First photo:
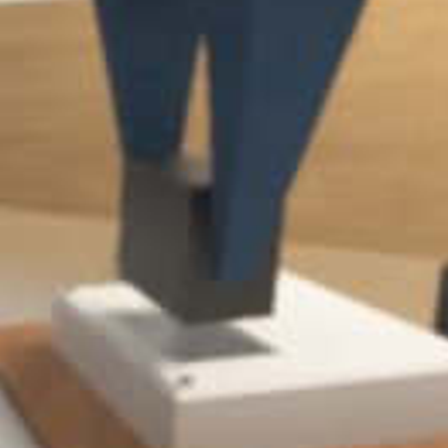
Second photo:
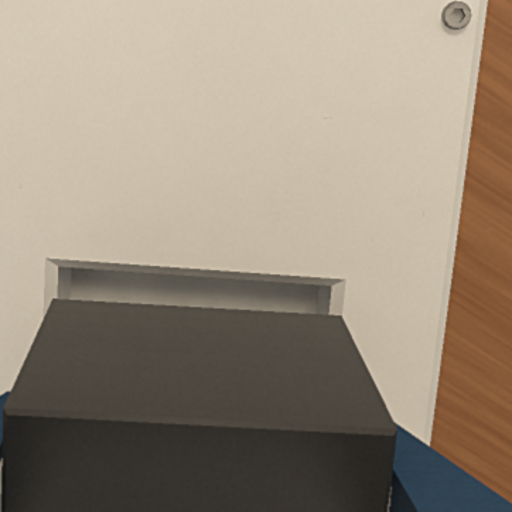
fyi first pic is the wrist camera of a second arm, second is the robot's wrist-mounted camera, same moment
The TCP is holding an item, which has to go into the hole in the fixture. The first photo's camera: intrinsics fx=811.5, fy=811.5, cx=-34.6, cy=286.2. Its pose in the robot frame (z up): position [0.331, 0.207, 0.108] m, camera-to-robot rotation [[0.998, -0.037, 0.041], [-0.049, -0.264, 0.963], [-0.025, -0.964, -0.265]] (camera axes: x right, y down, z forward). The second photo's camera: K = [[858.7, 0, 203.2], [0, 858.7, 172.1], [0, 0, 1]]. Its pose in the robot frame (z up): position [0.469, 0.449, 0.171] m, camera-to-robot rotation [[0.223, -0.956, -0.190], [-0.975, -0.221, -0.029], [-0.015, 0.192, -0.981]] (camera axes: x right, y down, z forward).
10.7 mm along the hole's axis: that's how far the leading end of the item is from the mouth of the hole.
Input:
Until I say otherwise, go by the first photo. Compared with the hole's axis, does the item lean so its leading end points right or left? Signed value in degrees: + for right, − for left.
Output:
-1
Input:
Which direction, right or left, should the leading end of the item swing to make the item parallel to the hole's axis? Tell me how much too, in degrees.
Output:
right, 1°
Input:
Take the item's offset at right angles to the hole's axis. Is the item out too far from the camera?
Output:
No
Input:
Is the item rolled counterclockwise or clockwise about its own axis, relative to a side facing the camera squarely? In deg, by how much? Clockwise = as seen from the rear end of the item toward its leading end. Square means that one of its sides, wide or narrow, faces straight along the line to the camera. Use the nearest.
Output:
counterclockwise, 28°
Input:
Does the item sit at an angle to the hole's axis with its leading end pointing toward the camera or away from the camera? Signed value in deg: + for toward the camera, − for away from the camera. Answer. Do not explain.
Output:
-2
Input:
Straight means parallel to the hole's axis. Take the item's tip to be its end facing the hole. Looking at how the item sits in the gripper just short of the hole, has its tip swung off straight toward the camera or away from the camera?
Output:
Its tip has swung 2° away from the camera.
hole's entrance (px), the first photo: (186, 329)
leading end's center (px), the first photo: (189, 297)
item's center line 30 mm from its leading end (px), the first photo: (196, 198)
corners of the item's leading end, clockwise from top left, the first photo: (119, 279), (194, 273), (271, 317), (183, 326)
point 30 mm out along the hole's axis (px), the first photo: (191, 233)
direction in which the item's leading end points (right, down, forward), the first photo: [0.02, 0.95, 0.30]
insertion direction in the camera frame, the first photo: [0.03, 0.96, 0.27]
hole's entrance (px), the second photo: (189, 357)
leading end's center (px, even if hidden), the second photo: (192, 384)
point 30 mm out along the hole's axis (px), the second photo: (182, 442)
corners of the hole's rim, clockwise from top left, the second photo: (56, 269), (333, 289), (317, 442), (50, 423)
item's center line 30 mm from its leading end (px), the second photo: (193, 484)
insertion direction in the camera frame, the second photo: [0.01, -0.19, 0.98]
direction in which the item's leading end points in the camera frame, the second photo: [-0.02, -0.19, 0.98]
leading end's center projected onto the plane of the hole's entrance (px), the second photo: (193, 358)
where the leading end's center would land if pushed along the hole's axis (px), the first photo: (187, 330)
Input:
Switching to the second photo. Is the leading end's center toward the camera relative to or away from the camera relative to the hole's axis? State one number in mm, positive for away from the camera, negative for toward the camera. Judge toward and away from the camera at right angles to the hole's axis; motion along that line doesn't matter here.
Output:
0.0
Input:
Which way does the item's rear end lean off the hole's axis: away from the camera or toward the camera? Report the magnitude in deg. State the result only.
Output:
0°
